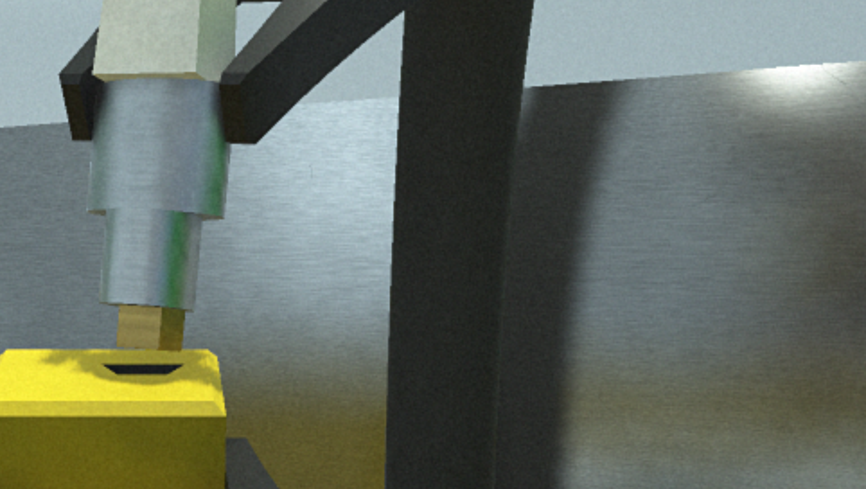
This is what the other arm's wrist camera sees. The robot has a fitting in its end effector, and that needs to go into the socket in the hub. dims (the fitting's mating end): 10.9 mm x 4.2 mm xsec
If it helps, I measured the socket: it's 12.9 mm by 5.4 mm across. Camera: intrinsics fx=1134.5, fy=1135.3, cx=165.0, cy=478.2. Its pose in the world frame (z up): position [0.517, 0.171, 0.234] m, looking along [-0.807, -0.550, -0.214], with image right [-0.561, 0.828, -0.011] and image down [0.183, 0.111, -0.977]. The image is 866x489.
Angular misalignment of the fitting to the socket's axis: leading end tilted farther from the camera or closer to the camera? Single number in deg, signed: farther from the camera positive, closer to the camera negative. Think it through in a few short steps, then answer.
If it were straight, the fitting would be seen about 74° from end-on
It's seen about 91° from end-on
Its tail end leans 91 - 74 = 17° farther from the camera, so its leading end points closer to the camera
So: -17

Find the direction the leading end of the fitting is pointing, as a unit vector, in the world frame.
[0.15, -0.02, -0.99]

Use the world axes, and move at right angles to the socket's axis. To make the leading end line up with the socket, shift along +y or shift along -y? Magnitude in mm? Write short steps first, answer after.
Move right ≈ 0.0 mm, along [-0.58, 0.82, -0.01]
Move farther from the camera ≈ 1.7 mm, along [-0.81, -0.57, 0.17]
y: 0.0 × 0.82 + 1.7 × -0.57 = -1.0 mm
So: -y, 1.0 mm

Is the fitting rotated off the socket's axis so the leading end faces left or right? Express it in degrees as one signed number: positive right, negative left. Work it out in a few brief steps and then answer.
Leading end at [142, 348]
30 mm back along its center line: [160, 143]
If it were straight, that would be at [141, 139]
The difference has a component of 19.3 px right
At about 6.99 px/mm, that's 19.3 / 6.99 = 2.8 mm
Its tail end leans asin(2.8 / 30) = 5° that way, so its leading end points left
So: -5

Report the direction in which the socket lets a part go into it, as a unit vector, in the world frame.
[-0.14, -0.10, -0.99]

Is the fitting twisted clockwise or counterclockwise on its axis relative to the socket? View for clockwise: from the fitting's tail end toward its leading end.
clockwise

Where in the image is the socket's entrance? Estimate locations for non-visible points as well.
[142, 369]

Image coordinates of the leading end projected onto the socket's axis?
[142, 345]

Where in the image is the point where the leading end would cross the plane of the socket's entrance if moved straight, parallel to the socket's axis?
[143, 372]
